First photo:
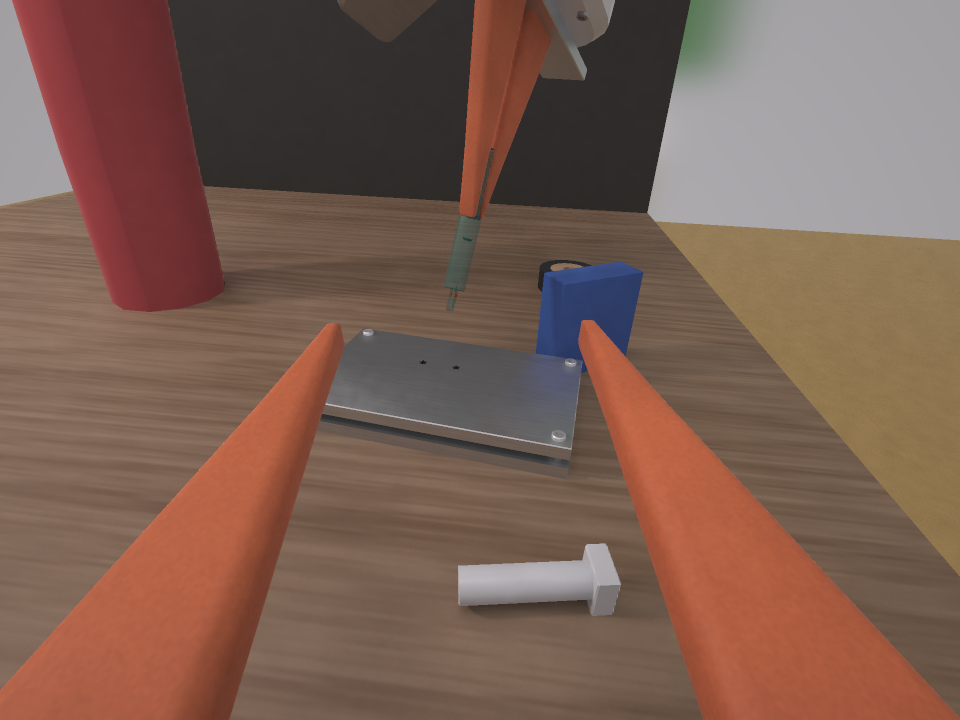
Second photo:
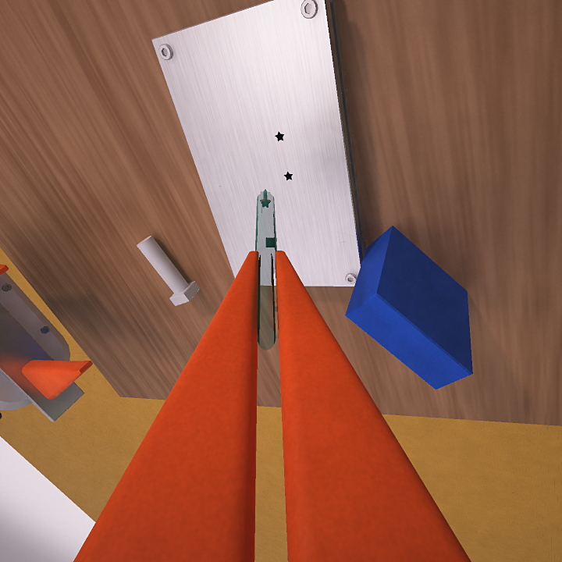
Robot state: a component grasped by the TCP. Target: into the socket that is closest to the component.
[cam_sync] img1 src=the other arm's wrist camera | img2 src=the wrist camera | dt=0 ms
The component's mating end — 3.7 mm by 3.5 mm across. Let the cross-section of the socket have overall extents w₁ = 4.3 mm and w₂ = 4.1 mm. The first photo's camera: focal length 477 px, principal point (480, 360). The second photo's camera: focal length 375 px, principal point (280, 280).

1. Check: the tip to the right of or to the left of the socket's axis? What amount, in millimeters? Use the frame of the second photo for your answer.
right, 0.6 mm
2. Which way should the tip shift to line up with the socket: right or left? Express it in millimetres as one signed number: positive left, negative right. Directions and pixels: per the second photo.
0.6
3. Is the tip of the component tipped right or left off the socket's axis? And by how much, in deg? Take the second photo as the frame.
left, 22 deg
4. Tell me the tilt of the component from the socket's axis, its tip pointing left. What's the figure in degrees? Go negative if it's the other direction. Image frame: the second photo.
22
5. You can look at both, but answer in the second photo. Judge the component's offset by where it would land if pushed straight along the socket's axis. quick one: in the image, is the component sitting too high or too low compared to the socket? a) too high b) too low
a
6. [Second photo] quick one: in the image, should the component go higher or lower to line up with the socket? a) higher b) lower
b
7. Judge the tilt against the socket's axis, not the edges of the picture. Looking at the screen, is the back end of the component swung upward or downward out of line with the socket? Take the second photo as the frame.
downward
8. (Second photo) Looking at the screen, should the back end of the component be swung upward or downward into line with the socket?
upward
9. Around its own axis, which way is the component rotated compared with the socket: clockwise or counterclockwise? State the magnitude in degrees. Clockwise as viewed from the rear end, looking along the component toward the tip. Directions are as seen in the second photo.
Can't tell exactly from this view: probably between 29 deg clockwise and 1 deg clockwise. I'd look again from closer, or from another side.
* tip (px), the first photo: (449, 310)
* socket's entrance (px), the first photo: (456, 367)
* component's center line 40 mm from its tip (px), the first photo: (469, 219)
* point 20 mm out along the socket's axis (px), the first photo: (456, 329)
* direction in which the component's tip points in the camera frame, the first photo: [-0.23, 0.95, 0.18]
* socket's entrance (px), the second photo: (288, 176)
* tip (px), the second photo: (265, 193)
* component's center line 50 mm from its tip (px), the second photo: (266, 280)
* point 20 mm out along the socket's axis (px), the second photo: (272, 194)
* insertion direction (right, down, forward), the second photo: [0.33, -0.57, 0.75]
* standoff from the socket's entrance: 28.4 mm
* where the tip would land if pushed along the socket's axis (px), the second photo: (289, 166)
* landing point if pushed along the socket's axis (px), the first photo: (449, 364)
